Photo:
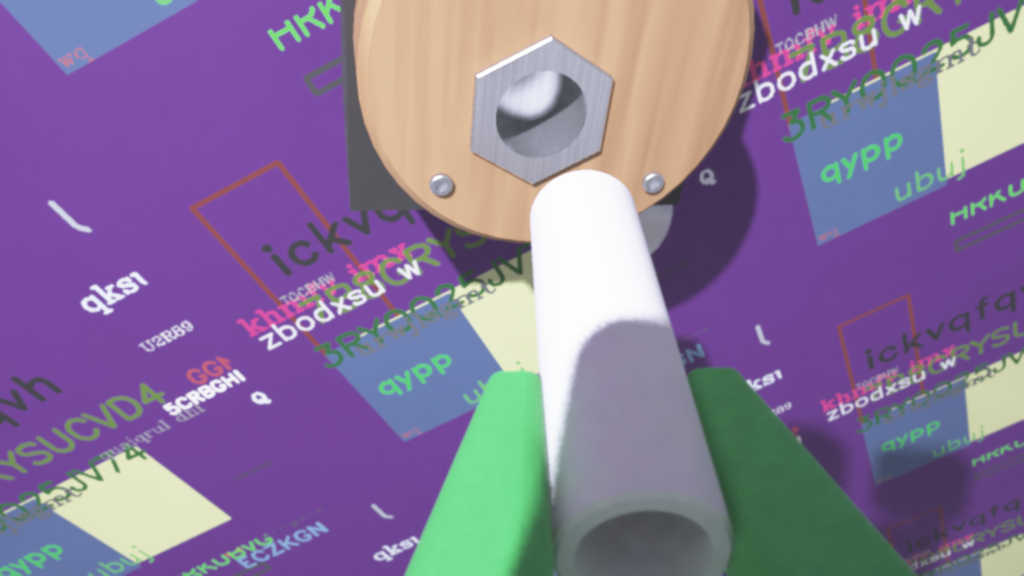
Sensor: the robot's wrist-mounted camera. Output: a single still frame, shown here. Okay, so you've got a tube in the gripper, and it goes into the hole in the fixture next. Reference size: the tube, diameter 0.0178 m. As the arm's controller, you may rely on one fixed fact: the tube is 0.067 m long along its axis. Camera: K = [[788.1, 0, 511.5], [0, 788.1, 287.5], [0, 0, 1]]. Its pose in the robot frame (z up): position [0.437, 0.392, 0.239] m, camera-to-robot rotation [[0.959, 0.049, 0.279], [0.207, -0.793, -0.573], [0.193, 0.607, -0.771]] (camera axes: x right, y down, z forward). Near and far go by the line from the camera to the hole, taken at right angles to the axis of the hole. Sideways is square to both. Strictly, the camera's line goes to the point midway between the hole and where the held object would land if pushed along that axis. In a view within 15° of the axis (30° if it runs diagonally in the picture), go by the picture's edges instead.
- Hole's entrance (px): [541, 116]
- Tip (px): [583, 218]
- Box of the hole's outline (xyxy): [495, 71, 587, 157]
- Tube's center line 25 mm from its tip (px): [598, 304]
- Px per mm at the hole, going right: 4.8
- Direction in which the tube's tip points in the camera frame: [-0.01, -0.56, 0.83]
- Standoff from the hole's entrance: 43 mm
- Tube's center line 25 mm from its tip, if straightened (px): [629, 313]
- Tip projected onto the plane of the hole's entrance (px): [528, 107]
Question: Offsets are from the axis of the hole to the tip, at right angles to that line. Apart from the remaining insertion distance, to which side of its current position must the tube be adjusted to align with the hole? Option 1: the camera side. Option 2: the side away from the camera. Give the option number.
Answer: 2
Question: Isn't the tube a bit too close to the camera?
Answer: Yes
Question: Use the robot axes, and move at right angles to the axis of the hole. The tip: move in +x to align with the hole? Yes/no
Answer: Yes
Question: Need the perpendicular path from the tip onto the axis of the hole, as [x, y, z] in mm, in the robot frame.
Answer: [3.2, -1.6, 0.0]
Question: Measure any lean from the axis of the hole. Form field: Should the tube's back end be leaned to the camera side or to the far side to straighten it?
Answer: The back end should be leaned 8° to the far side.
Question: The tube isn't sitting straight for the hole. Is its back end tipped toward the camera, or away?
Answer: Toward
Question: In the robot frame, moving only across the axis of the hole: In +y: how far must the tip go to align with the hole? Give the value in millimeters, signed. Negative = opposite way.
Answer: -2
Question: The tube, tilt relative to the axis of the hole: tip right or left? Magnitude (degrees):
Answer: Right, 8 degrees
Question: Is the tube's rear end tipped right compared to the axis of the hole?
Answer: No
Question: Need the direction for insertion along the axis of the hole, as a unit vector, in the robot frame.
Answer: [0.00, 0.00, -1.00]
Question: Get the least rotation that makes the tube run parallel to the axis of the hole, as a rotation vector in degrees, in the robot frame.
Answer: [2, 11, 0]
